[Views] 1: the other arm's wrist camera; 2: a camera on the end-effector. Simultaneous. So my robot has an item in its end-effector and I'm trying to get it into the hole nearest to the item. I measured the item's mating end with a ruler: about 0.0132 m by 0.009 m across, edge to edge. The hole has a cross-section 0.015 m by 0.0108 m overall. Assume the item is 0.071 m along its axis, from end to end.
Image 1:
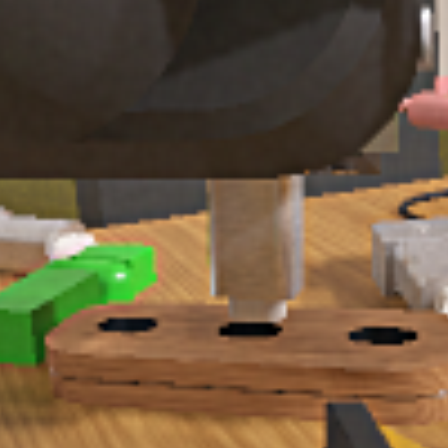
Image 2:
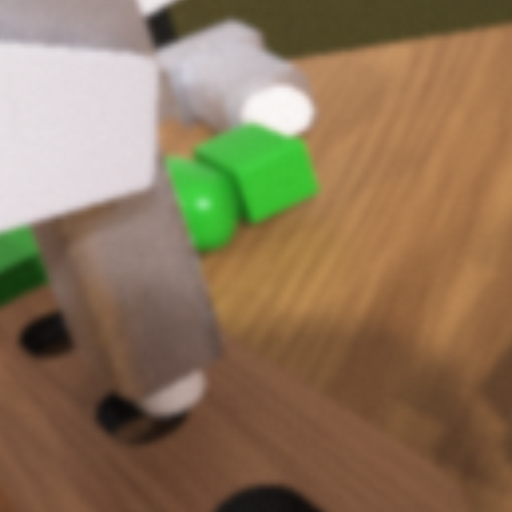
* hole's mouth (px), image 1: [250, 330]
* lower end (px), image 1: [257, 316]
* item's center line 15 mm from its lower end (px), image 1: [256, 252]
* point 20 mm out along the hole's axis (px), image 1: [244, 244]
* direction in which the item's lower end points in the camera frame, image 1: [0.05, 0.95, 0.29]
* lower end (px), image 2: [163, 386]
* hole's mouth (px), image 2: [140, 411]
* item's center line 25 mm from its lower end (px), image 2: [103, 220]
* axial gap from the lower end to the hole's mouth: 2 mm
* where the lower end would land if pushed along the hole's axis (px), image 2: [168, 399]
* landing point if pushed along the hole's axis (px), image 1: [257, 324]

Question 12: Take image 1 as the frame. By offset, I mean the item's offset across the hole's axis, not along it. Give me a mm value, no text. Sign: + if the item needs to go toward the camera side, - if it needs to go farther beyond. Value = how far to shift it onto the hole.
3

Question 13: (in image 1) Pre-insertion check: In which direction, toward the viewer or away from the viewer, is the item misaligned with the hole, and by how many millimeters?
Away from the viewer, 3 mm

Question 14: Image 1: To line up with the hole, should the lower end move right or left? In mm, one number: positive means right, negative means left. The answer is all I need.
-2

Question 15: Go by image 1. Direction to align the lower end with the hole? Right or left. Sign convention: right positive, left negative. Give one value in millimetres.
-2

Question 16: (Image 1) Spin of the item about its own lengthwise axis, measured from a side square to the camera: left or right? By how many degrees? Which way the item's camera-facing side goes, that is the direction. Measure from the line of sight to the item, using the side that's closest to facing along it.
Hard to tell from this view: somewhere between 35° left and 1° right. A closer look or another angle would help.
